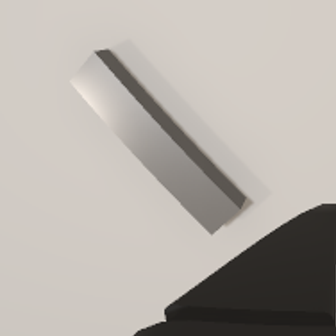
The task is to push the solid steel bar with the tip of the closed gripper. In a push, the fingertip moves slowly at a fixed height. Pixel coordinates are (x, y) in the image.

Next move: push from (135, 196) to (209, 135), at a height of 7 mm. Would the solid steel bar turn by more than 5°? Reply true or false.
true
